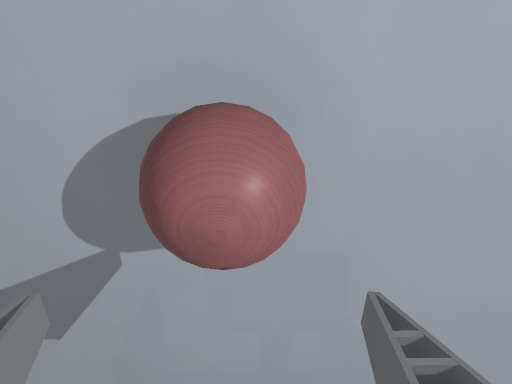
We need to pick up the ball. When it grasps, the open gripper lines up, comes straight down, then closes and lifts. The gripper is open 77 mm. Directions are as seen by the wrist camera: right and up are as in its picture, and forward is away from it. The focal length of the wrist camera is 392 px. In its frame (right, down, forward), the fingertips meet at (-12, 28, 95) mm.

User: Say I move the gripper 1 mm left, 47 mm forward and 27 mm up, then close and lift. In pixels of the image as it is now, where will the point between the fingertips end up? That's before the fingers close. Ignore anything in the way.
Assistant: (218, 195)

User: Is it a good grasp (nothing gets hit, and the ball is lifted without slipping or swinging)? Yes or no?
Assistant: Yes

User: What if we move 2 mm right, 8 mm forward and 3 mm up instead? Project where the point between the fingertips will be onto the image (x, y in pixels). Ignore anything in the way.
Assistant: (216, 285)

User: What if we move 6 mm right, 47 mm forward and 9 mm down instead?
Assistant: (237, 294)

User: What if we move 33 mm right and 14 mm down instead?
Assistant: (341, 366)

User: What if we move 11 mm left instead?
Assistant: (159, 308)

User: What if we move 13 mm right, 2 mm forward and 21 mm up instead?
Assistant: (258, 220)
